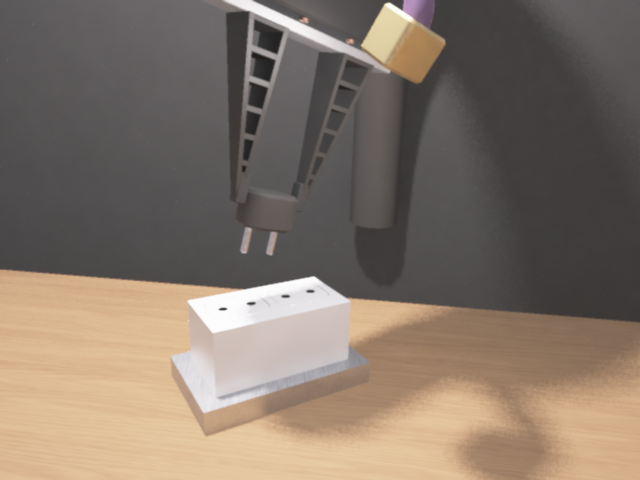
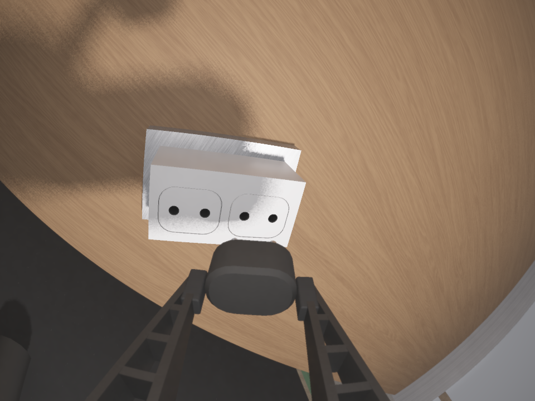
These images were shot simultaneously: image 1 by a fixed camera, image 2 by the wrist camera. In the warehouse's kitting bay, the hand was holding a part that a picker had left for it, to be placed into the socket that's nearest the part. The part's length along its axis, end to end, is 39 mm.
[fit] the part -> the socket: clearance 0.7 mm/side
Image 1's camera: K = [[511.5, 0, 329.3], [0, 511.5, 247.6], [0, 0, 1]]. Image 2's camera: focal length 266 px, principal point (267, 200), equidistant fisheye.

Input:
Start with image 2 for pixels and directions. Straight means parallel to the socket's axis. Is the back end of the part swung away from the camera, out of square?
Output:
No
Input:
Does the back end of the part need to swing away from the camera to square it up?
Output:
Yes
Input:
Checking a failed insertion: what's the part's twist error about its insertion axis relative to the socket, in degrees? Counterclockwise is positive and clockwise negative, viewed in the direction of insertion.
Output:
8°
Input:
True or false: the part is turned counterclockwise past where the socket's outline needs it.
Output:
True
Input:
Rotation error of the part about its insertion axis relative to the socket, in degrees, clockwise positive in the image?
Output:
-8
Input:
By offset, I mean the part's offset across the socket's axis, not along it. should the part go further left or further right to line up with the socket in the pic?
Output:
further right
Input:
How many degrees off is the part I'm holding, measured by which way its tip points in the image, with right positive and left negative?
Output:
12°
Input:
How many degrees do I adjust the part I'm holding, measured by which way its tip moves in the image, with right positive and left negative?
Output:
-12°
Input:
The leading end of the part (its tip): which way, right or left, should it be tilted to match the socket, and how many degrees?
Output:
Left, 12°
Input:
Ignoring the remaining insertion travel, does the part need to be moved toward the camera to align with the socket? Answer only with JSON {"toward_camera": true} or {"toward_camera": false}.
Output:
{"toward_camera": false}
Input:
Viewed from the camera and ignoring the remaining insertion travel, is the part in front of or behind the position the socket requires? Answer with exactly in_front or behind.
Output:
in_front
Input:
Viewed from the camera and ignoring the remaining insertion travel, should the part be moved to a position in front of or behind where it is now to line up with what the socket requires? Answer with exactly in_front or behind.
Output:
behind
